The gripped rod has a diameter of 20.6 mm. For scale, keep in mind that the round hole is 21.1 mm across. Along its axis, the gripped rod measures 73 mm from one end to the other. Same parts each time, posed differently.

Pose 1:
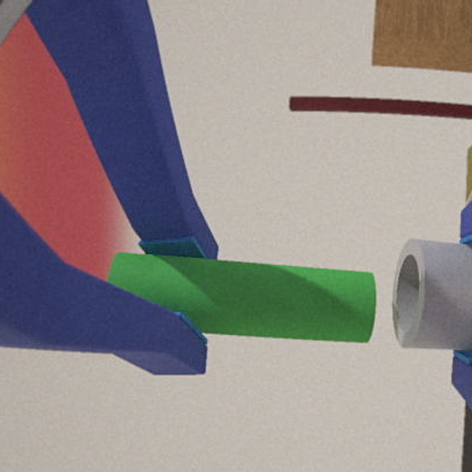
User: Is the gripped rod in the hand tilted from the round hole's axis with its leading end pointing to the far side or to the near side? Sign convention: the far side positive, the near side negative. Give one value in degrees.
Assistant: 0.0
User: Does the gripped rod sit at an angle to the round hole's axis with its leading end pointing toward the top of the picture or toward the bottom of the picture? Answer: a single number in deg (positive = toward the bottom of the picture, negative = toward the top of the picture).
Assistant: 0.0
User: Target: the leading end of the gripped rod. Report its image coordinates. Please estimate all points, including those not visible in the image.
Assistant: [367, 307]
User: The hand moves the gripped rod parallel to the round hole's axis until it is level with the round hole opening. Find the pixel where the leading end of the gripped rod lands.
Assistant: [394, 309]

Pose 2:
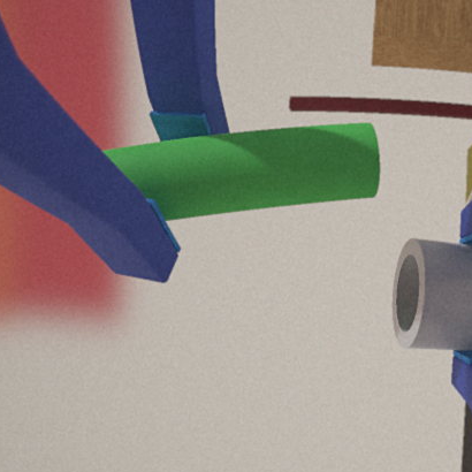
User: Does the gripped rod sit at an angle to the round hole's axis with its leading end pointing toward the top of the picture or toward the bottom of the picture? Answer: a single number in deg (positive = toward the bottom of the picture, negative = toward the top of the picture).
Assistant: -11.6
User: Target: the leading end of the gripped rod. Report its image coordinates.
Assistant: [370, 160]
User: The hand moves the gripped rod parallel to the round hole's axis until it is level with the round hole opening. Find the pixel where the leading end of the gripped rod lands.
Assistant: [416, 166]

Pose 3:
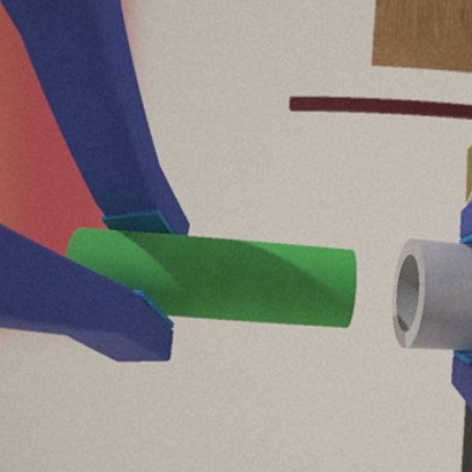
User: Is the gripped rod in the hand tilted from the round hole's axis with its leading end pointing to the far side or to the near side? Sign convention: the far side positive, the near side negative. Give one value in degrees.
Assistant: 0.0
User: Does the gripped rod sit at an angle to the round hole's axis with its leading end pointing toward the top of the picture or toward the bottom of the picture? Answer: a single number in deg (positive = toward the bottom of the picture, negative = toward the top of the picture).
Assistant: 0.0
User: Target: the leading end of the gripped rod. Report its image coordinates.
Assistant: [349, 288]
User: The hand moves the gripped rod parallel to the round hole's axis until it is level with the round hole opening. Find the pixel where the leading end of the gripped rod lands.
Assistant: [406, 293]

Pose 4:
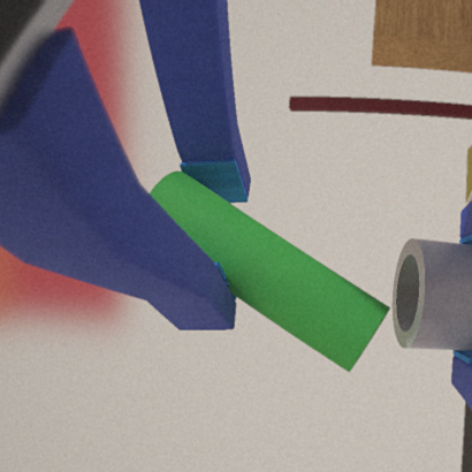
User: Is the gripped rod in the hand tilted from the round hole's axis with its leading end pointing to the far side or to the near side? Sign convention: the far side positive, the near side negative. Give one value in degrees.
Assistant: -16.1
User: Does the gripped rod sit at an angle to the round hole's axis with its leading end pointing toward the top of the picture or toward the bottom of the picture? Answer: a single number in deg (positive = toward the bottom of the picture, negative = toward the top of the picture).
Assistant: 29.1
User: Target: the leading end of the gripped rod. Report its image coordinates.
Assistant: [369, 340]
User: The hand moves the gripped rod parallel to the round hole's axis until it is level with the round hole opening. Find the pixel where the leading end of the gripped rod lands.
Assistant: [403, 341]

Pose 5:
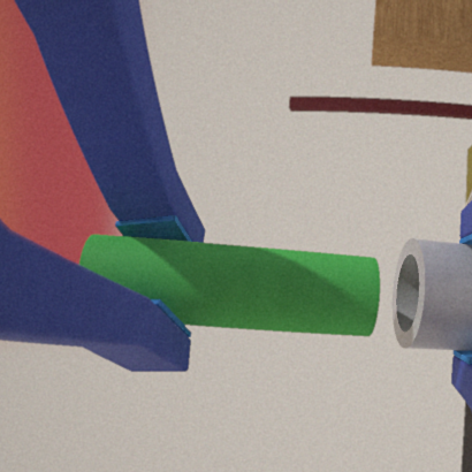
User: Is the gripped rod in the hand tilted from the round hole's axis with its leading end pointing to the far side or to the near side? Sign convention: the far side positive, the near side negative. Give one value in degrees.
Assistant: 0.3
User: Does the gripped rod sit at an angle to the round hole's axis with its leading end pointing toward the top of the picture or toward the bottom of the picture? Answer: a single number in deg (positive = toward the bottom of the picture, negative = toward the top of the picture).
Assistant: 0.0
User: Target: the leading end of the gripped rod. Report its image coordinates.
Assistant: [370, 296]
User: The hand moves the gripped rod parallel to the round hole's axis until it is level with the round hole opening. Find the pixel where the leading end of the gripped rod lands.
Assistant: [409, 299]

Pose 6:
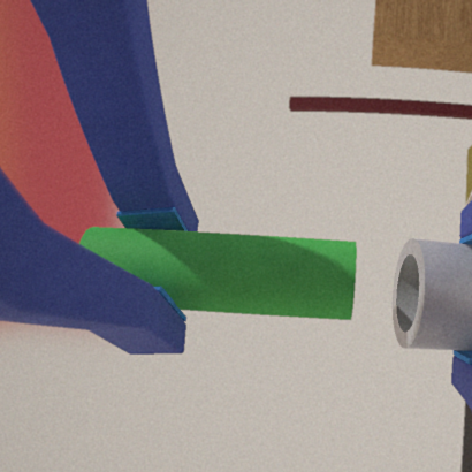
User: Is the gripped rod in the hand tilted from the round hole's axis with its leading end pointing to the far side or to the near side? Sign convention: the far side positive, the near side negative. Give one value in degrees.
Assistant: -6.8
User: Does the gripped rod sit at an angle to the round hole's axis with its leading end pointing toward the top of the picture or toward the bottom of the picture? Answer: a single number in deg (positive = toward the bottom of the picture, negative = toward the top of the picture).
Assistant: -0.9
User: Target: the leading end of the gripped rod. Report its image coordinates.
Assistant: [352, 280]
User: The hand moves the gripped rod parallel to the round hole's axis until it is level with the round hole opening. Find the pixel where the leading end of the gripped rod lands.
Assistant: [408, 285]

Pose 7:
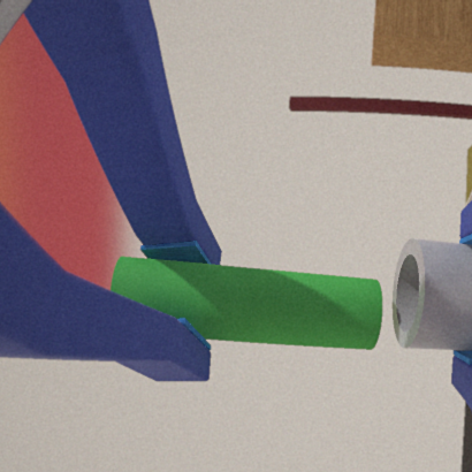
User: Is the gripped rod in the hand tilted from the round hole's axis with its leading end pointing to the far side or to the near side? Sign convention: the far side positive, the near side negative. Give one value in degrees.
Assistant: 2.3
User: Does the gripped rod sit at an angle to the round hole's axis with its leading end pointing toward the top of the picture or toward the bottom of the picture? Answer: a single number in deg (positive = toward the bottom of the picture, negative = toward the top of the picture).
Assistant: 0.5
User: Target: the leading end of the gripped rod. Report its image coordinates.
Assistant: [372, 314]
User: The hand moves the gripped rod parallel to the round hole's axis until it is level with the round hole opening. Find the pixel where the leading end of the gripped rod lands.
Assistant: [393, 315]

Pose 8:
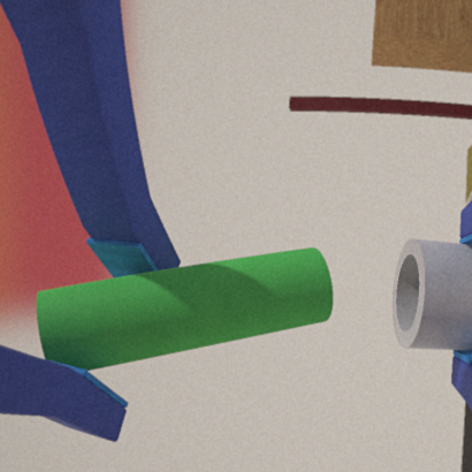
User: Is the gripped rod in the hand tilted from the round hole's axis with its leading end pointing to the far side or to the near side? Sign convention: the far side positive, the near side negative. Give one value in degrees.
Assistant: 15.9
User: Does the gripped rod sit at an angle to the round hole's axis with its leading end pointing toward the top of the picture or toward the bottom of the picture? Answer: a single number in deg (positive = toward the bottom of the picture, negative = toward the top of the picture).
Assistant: -13.1
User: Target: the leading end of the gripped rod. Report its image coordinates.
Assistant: [317, 284]
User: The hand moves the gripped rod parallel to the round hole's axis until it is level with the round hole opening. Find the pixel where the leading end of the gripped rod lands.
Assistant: [400, 291]
